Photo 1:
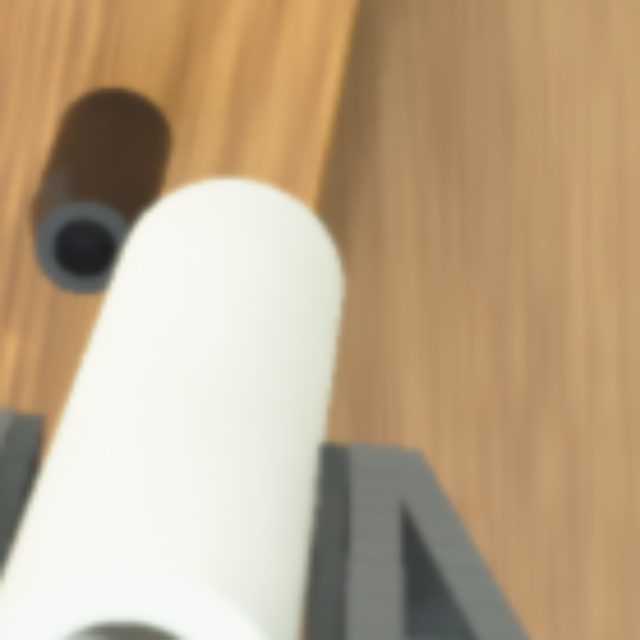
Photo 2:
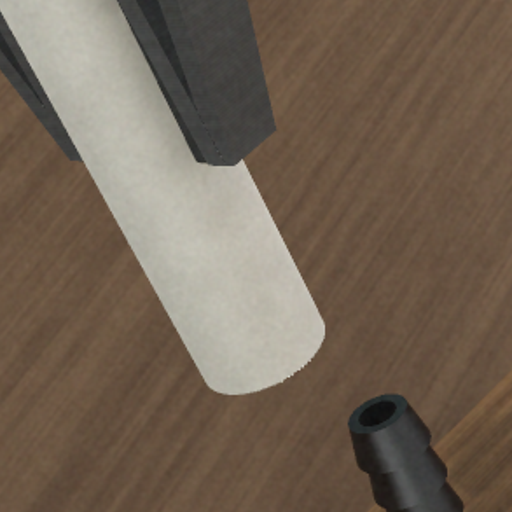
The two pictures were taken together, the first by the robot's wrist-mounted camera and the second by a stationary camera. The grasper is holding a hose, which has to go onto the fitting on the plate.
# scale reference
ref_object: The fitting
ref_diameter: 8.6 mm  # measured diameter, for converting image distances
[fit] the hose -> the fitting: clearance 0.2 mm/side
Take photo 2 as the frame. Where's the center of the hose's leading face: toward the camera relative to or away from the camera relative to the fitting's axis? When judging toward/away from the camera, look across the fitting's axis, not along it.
Away

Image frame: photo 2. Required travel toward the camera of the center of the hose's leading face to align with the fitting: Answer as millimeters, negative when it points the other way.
6.8

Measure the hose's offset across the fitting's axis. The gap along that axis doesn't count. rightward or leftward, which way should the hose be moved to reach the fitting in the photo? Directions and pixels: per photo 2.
rightward

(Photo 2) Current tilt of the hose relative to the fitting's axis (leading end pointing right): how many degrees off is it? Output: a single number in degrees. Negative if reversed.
0.9

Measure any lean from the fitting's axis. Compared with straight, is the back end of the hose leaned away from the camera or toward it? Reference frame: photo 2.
Toward the camera

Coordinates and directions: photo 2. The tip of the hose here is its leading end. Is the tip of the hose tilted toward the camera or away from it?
away

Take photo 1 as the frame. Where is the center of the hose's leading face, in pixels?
(231, 284)

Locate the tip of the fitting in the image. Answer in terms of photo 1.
(84, 248)

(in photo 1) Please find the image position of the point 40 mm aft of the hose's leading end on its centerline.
(158, 581)

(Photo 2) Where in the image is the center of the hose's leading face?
(265, 353)

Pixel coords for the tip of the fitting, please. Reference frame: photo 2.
(377, 413)

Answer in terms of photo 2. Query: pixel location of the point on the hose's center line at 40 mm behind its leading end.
(98, 35)

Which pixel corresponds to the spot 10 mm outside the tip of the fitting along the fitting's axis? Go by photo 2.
(341, 338)

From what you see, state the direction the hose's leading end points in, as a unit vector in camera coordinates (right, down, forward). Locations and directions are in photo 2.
[0.35, 0.78, 0.52]

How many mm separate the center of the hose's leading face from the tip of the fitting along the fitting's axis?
8.8 mm

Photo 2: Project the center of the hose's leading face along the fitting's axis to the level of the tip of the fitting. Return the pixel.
(297, 417)

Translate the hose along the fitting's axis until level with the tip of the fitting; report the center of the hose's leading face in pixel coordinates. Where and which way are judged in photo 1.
(239, 230)

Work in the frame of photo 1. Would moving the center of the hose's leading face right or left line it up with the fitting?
Left

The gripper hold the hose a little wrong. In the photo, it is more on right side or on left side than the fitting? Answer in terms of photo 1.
Right side

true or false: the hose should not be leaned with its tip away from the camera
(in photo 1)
true

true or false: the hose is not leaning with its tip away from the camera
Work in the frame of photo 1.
false
